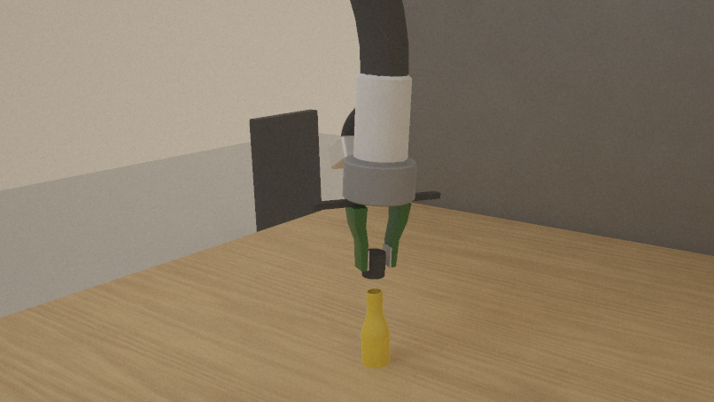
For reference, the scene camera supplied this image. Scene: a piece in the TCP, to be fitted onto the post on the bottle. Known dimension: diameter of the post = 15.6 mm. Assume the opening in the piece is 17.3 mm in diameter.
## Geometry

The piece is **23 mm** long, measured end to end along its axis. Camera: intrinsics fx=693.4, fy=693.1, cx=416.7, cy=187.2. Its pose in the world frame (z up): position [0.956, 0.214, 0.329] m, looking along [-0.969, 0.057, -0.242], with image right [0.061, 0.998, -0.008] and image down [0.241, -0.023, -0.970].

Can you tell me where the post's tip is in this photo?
[374, 291]
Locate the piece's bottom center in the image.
[373, 275]
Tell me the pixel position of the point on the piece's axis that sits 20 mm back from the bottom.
[374, 255]
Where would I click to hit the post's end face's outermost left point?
[366, 291]
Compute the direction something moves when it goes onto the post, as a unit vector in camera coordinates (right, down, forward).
[0.01, 0.97, 0.24]
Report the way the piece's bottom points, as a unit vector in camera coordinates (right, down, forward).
[-0.06, 0.97, 0.24]
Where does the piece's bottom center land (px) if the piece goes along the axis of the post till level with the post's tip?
[373, 290]
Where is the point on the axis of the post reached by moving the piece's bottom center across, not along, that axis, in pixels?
[374, 275]
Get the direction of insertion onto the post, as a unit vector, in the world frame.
[0.00, 0.00, -1.00]
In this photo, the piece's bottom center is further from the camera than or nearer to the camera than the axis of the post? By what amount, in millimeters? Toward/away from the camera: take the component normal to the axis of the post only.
Hard to tell from this view: probably between 4.0 mm nearer and 6.0 mm further. A closer look or another angle would help.
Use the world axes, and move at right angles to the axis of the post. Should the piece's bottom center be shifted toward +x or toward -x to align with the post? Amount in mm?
Can't tell exactly from this view: probably between 7.0 mm -x and 4.0 mm +x. A closer look or another angle would help.
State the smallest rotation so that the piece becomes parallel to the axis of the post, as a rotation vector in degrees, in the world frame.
[4, 0, 0]
